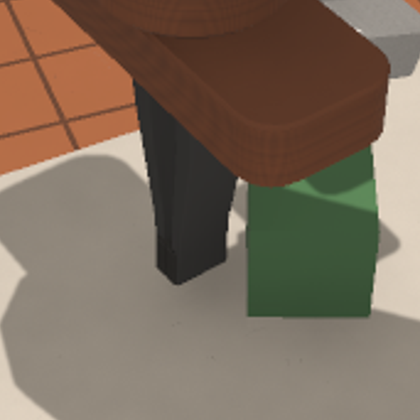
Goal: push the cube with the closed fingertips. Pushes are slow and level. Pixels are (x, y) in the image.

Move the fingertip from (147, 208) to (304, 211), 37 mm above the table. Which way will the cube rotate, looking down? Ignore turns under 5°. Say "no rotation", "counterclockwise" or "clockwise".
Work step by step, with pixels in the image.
In the image, it goes mostly right.
The center of mass is at (309, 230). Projected to the push's height, it's at (310, 210).
The push's line passes through the center of mass.
Pushing right, through the center of mass, slides it with almost no turn.
Answer: no rotation
